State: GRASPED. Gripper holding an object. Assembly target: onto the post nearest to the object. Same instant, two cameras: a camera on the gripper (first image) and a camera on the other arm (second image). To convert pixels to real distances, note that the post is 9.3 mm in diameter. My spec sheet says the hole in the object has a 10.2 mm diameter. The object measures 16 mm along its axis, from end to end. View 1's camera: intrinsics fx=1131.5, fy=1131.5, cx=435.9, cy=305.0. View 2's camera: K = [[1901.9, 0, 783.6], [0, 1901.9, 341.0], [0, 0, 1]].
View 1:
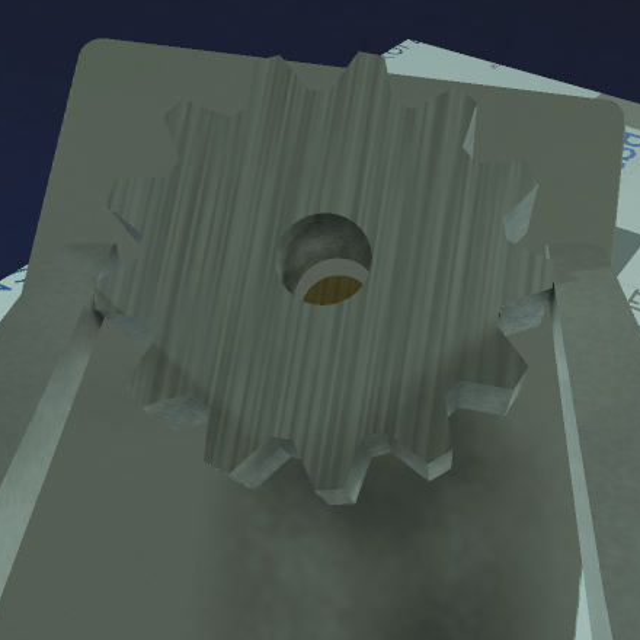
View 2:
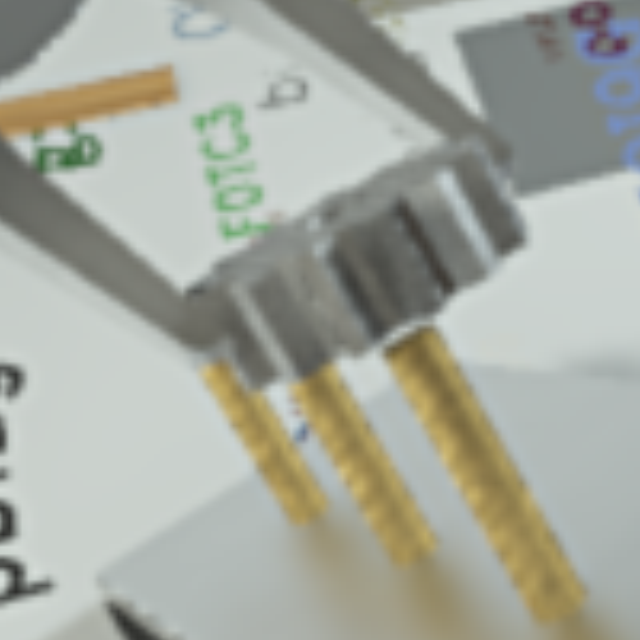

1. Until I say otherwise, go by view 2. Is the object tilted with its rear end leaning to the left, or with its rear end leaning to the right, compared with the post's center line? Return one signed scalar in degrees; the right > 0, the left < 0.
0
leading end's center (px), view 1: (336, 299)
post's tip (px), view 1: (338, 311)
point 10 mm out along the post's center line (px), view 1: (331, 288)
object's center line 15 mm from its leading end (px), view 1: (324, 261)
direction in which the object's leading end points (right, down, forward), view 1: [0.00, 0.26, 0.97]
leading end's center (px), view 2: (387, 307)
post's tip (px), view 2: (408, 338)
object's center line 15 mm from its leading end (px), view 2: (337, 219)
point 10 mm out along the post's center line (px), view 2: (375, 281)
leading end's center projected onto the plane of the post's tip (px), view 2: (406, 340)
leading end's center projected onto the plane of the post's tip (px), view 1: (340, 311)
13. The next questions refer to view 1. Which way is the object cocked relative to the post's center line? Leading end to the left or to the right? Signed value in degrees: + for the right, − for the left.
0
